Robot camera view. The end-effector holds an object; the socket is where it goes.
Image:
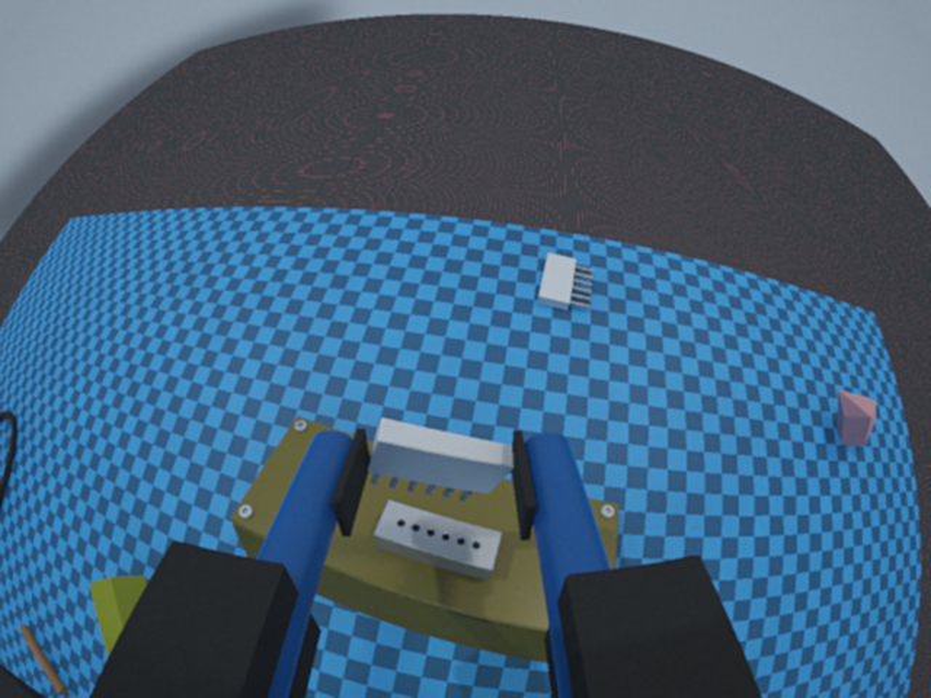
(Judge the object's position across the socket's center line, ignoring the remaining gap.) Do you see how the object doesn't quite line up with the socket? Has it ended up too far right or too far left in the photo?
It's ended up too far left.
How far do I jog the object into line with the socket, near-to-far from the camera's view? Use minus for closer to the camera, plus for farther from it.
-3.2 mm
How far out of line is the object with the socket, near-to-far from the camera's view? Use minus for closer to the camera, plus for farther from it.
+3.2 mm
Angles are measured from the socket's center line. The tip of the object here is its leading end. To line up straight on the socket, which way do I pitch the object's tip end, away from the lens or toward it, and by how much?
Toward the lens, 4°
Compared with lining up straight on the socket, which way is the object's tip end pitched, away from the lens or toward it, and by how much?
Away from the lens, 4°
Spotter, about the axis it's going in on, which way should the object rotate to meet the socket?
Clockwise
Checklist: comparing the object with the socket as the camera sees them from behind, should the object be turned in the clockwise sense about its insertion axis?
Yes
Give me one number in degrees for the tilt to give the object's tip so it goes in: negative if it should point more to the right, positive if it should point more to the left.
-15°
